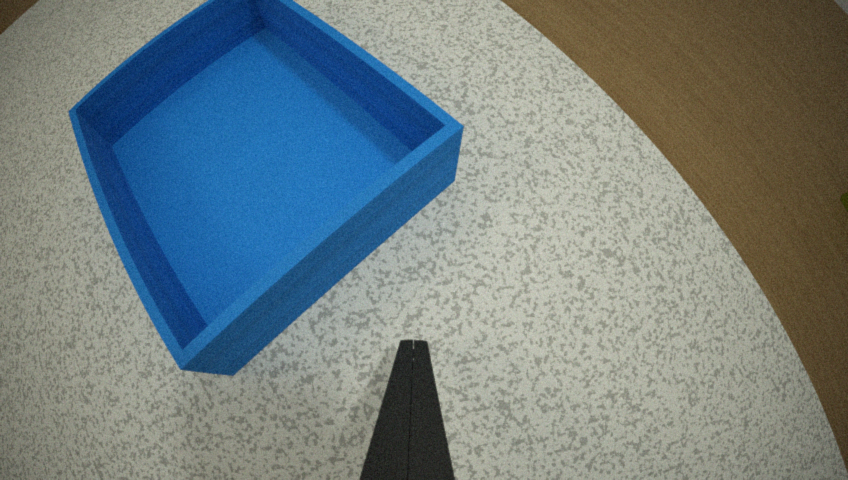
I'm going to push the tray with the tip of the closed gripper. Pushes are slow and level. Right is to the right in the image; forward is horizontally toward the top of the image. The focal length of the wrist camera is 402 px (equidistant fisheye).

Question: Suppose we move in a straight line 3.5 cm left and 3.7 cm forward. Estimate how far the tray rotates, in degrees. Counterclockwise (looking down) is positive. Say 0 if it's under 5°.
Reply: 0
